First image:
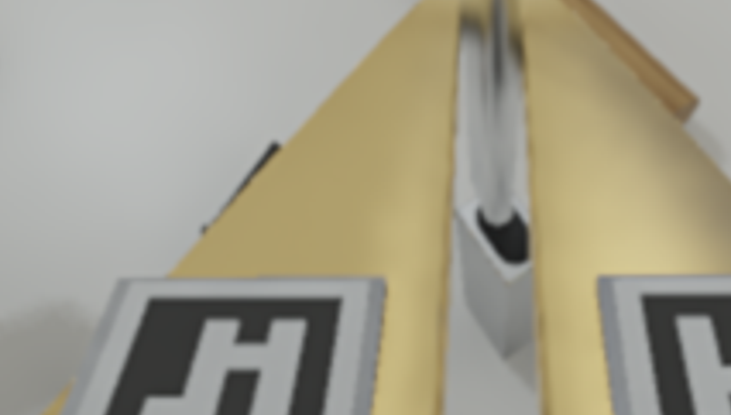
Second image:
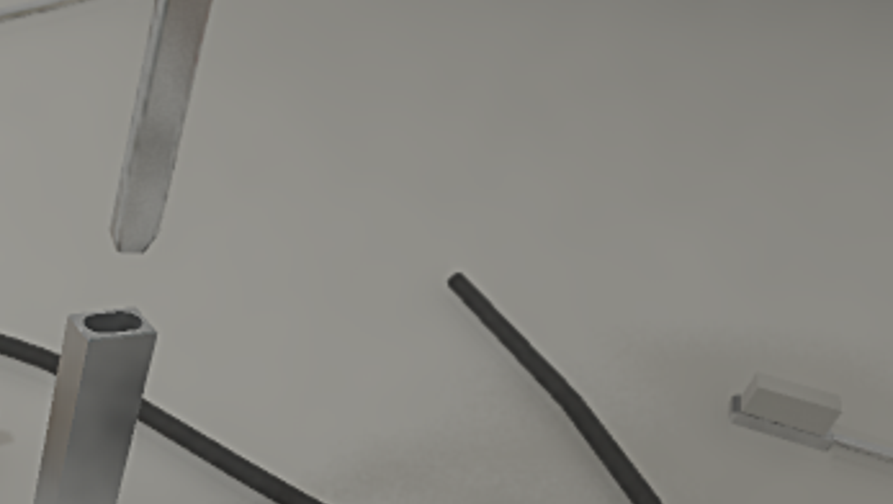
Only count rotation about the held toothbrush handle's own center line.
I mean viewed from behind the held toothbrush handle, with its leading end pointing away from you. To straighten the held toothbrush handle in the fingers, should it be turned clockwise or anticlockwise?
clockwise
